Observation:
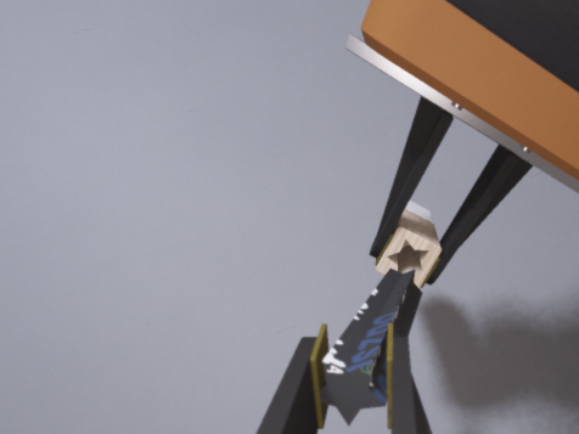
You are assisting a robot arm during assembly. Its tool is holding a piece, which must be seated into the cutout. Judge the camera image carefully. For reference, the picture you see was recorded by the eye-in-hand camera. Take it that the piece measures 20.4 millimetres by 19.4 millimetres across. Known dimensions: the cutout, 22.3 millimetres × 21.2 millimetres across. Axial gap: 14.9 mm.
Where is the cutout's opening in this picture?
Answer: (408, 260)
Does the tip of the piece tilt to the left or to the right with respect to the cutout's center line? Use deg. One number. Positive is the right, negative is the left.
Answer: 7.9
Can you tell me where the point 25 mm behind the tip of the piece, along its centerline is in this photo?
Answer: (395, 299)
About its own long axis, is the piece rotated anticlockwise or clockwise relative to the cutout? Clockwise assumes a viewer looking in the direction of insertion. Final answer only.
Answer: anticlockwise
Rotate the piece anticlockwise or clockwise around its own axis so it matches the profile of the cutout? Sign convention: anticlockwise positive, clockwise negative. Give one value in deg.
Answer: -27.4
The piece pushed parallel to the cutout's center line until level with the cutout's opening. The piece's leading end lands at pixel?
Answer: (402, 274)
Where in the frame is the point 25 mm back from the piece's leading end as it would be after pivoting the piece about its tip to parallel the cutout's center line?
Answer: (403, 306)
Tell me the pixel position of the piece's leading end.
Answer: (402, 285)
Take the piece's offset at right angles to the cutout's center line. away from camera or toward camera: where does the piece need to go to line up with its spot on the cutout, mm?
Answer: toward camera, 8 mm
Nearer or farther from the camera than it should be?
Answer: farther
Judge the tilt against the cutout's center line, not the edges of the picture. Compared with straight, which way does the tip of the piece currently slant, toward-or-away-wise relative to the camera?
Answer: Away from the camera
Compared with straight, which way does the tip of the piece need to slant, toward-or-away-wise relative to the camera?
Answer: Toward the camera
